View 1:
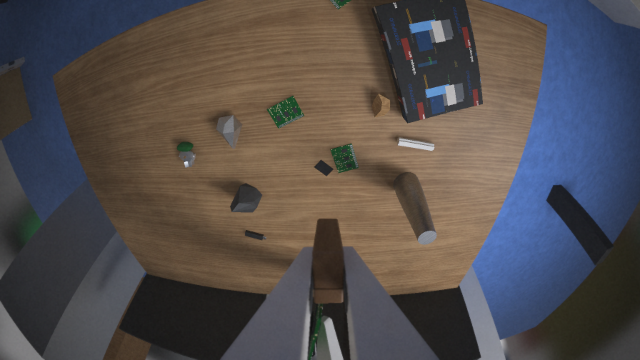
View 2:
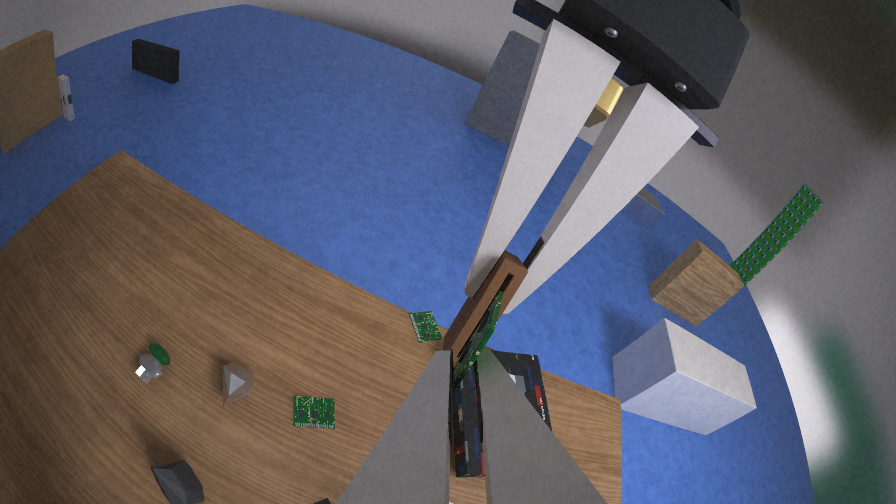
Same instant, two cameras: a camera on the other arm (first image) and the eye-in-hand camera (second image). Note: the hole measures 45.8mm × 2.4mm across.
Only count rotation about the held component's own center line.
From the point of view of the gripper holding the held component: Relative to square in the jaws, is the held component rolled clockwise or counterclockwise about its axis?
Clockwise
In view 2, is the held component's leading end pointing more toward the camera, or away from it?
Away
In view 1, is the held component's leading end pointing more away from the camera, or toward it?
Toward
